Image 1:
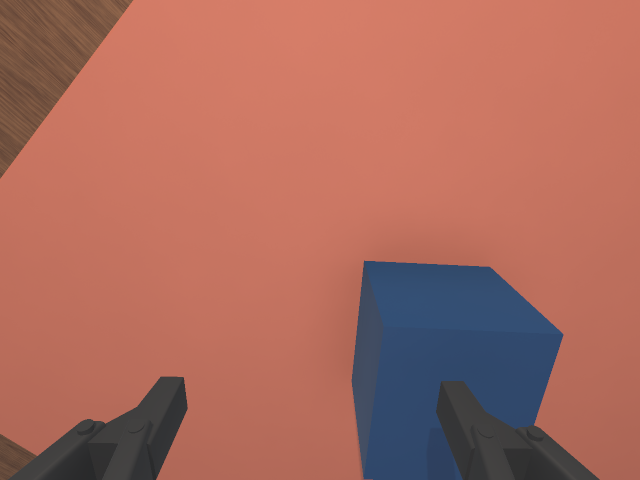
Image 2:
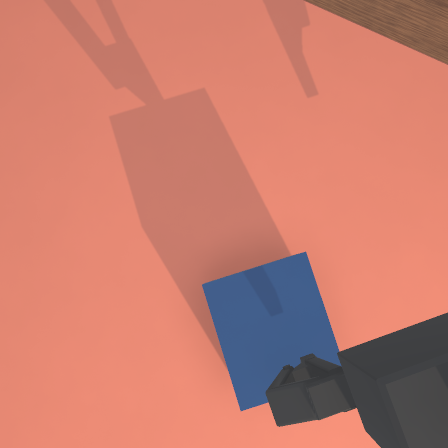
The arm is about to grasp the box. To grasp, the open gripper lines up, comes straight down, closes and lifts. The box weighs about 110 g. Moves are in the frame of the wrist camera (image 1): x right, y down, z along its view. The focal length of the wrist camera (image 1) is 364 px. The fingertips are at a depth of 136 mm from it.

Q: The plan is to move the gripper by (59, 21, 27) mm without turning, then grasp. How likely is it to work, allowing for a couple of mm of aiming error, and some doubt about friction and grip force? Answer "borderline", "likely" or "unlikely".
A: borderline
